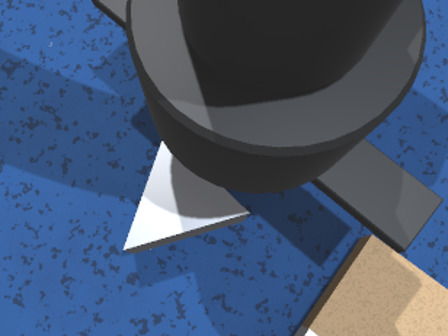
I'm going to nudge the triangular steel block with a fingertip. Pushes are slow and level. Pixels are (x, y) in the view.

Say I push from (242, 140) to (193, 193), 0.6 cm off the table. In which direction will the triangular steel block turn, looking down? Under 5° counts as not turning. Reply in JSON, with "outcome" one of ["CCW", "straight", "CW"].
{"outcome": "straight"}
